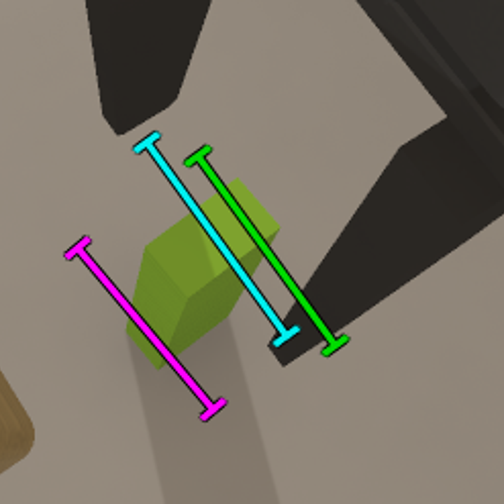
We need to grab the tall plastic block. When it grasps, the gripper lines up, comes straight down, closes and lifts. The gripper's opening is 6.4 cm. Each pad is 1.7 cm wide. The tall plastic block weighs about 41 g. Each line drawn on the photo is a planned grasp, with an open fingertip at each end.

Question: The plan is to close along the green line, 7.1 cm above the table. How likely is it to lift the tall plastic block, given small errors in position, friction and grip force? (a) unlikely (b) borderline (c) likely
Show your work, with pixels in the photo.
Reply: Open fingertips: (197, 156) and (335, 345)
Way in: clear.
The fingers overlap it by 1.1 cm from their tips.
Width at the pads: 1.8 cm
Once gripped, the pads press on it head-on.
Weight: about 41 g
Center of mass: (192, 286), 1.2 cm horizontally from the middle of where it's gripped
The pads can hold that.
Answer: c
